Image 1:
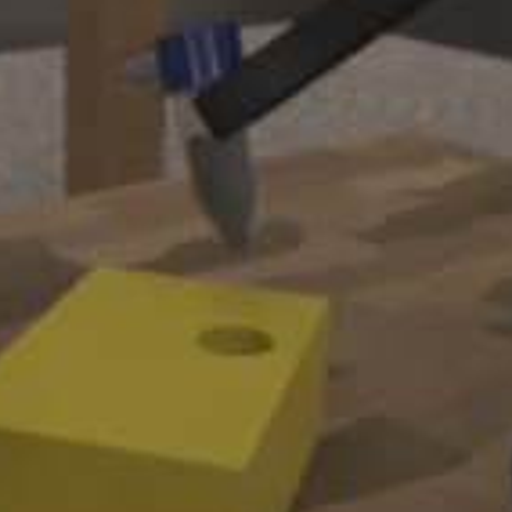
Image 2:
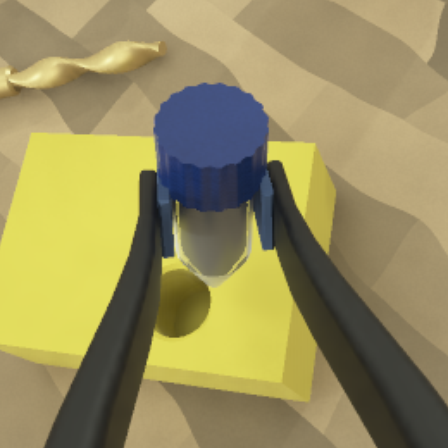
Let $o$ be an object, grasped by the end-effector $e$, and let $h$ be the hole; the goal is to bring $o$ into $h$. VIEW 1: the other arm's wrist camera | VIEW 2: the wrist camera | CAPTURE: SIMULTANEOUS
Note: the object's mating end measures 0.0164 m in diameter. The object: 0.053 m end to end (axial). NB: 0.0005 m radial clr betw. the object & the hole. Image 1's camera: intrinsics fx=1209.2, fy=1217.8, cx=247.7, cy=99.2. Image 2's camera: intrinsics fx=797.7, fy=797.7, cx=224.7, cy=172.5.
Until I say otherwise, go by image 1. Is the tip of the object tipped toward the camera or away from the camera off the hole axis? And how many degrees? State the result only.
toward, 17 deg
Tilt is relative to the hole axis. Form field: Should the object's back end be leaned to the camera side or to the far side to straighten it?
The back end should be leaned 17° to the camera side.
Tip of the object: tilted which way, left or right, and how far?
14° to the right
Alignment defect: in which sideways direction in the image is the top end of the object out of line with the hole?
Left
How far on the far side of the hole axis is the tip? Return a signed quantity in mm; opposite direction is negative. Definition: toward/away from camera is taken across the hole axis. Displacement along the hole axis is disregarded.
+14.1
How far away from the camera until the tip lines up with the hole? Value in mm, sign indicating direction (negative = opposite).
-14.1
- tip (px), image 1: (240, 257)
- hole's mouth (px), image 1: (235, 336)
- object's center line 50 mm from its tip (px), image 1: (197, 45)
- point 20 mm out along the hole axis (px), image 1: (239, 251)
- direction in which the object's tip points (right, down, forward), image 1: [0.20, 0.98, -0.07]
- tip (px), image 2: (214, 279)
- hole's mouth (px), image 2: (175, 301)
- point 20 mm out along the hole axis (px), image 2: (145, 279)
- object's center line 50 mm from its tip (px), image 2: (211, 133)
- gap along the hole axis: 13.4 mm
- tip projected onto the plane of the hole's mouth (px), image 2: (230, 294)
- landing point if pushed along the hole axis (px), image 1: (238, 311)
